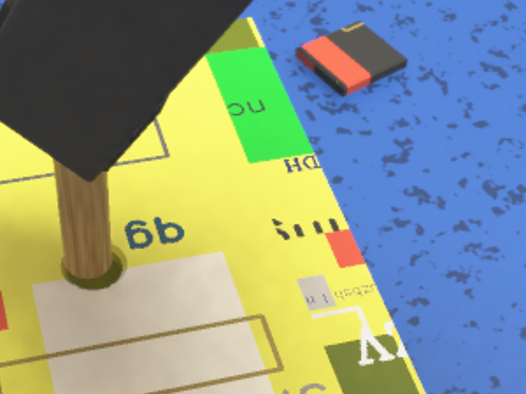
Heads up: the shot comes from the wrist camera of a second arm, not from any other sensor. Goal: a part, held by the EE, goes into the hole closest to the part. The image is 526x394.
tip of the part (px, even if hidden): (88, 264)
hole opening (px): (94, 264)
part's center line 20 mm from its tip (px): (82, 192)
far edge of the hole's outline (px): (92, 244)
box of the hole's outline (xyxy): [65, 244, 122, 286]
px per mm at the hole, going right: 5.2
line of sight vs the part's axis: 39.4 degrees
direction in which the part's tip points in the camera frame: [-0.04, 0.53, 0.84]
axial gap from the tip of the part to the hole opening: 0 mm
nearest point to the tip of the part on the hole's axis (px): (94, 264)
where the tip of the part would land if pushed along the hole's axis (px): (88, 265)
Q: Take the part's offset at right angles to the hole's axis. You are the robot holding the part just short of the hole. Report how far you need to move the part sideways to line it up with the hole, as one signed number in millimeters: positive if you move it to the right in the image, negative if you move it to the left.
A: +1 mm
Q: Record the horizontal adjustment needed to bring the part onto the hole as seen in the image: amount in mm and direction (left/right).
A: 1 mm right
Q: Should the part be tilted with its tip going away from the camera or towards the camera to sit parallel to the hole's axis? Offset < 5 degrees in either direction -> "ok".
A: ok
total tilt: 2.2 degrees
